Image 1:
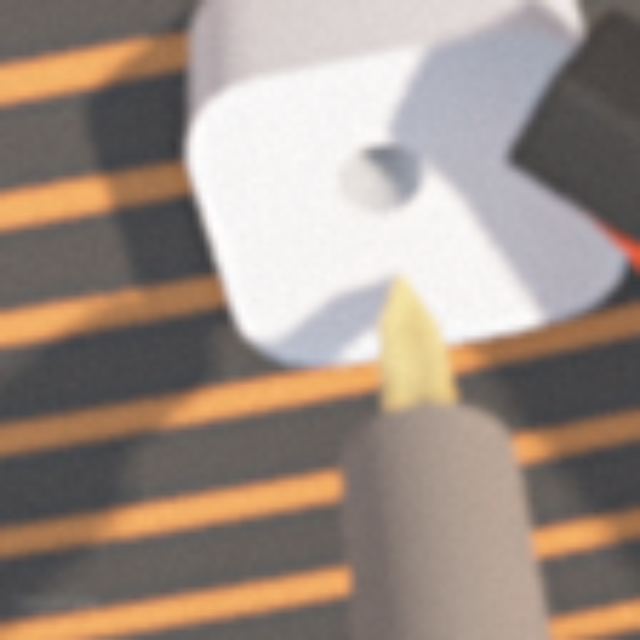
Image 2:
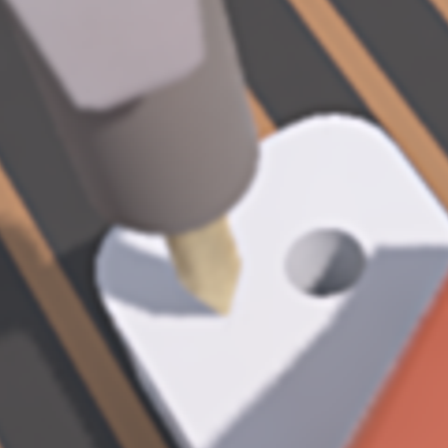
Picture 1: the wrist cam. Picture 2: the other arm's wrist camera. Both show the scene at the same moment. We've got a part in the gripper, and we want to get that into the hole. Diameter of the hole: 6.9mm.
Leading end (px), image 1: [401, 274]
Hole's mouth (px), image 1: [380, 179]
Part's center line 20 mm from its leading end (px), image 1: [424, 441]
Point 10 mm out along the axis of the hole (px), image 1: [389, 257]
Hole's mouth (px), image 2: [324, 262]
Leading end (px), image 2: [225, 313]
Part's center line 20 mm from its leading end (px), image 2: [180, 183]
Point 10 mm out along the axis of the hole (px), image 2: [309, 198]
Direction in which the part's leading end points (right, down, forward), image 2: [0.00, 0.54, 0.84]
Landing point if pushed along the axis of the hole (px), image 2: [226, 314]
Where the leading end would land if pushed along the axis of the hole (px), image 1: [401, 273]
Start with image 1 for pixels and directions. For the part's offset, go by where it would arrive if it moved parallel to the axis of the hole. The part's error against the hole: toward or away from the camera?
Away
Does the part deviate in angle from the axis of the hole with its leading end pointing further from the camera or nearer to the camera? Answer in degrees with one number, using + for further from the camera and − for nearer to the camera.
0
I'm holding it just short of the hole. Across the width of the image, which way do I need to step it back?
To the left.
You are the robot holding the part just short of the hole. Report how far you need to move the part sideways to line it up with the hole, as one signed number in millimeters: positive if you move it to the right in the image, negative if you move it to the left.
-0.7 mm
